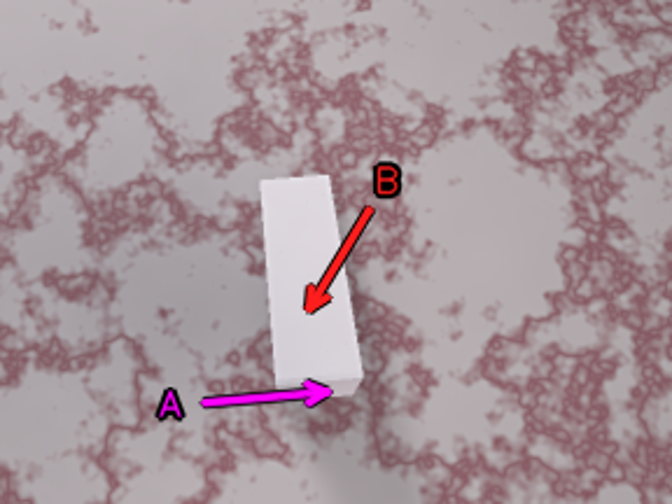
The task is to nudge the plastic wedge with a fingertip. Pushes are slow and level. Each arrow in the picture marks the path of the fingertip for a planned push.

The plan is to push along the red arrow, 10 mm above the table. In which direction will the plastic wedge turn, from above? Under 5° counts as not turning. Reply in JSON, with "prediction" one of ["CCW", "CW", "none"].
{"prediction": "CCW"}
